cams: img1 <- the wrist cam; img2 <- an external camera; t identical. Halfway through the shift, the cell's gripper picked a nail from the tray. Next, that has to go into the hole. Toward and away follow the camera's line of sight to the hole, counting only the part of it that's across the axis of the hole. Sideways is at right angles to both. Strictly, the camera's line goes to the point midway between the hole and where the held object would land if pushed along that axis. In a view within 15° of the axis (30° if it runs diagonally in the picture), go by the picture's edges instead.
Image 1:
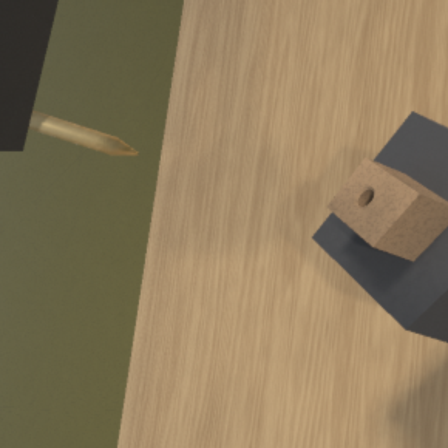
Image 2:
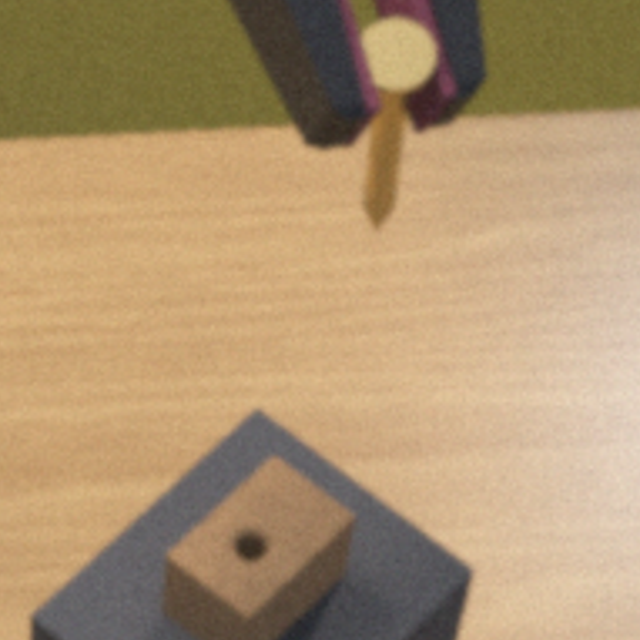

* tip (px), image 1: (138, 154)
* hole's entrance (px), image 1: (364, 197)
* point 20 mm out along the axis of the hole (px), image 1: (313, 177)
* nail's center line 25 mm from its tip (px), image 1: (47, 125)
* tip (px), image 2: (376, 228)
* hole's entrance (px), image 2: (251, 545)
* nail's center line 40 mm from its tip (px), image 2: (393, 72)
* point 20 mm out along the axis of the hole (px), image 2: (260, 472)
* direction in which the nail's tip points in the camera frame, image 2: [0.03, 0.27, 0.96]
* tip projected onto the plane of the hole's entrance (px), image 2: (324, 543)
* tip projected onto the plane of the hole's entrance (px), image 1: (359, 234)
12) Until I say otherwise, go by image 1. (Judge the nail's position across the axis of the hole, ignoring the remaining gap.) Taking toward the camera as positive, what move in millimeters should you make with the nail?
-6 mm
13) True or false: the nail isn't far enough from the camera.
True
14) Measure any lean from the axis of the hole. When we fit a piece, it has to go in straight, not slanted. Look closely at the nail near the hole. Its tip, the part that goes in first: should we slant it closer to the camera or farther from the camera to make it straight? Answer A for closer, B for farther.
B
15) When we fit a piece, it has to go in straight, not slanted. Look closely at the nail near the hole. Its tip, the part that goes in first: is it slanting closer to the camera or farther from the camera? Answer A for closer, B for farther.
A
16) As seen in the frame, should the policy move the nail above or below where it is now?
Above
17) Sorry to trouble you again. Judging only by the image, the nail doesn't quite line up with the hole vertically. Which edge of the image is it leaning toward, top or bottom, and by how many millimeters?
Bottom, 10 mm
